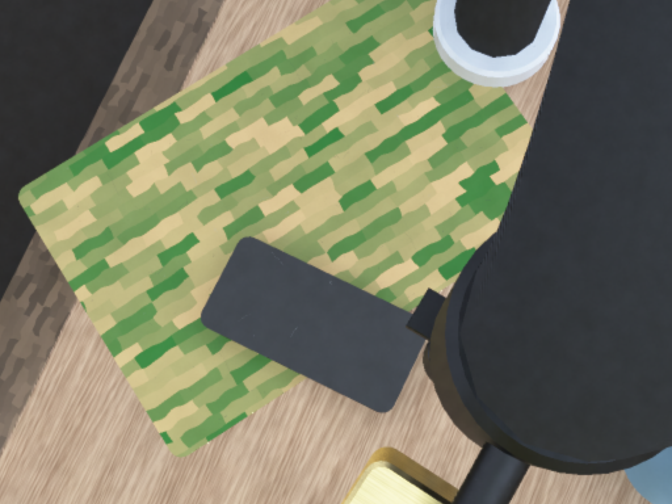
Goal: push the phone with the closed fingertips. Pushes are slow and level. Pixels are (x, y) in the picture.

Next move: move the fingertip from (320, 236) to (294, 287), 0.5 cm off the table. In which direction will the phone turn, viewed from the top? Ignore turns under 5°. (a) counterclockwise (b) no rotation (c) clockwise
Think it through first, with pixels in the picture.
In the picture, it goes mostly down.
The center of mass is at (315, 323).
The push's line passes left of the center of mass.
Pushing down, left of the center of mass, turns it counterclockwise.
Answer: a
